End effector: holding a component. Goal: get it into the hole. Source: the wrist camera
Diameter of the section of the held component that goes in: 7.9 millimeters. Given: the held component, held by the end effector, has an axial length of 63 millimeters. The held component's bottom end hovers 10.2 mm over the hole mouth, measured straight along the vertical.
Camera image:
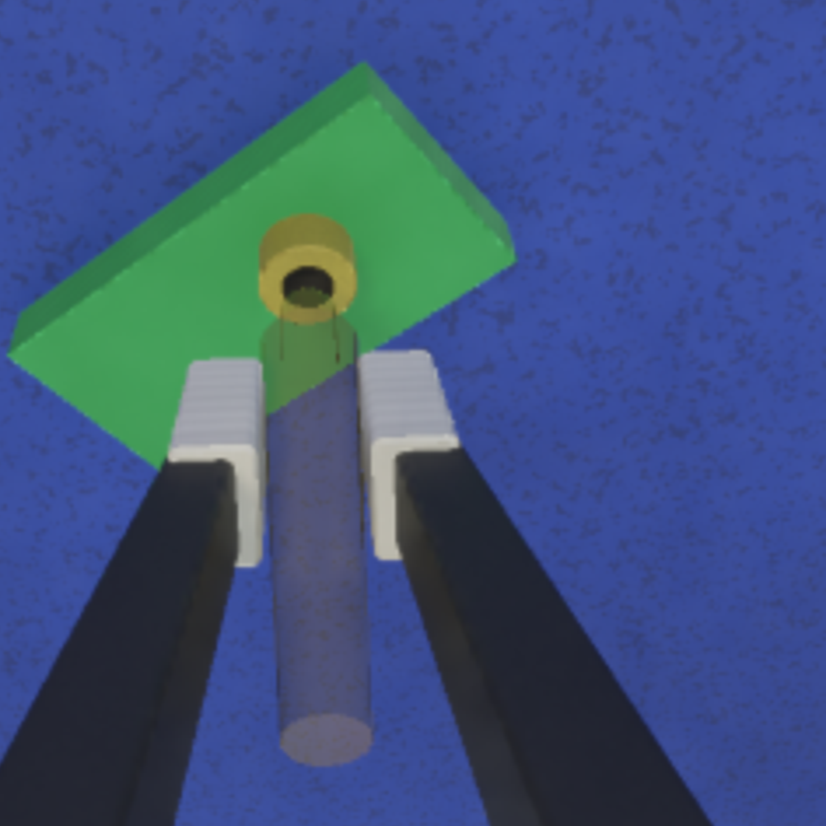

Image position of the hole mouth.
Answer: (308, 287)
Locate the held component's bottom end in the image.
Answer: (307, 309)
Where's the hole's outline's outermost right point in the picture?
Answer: (334, 286)
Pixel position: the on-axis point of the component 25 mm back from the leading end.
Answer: (313, 439)
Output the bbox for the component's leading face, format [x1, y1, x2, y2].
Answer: [280, 287, 335, 330]
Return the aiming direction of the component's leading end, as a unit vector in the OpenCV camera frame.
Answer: [-0.03, -0.54, 0.84]
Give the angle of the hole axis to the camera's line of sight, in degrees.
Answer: 38
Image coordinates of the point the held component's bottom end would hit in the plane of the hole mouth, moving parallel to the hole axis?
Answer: (305, 266)
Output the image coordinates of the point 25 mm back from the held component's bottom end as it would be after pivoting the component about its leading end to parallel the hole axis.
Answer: (313, 439)
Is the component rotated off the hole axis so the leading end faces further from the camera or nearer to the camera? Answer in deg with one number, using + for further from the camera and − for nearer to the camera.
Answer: 0
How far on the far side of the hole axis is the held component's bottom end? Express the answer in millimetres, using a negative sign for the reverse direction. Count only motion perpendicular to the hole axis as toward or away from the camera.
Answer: -4.1
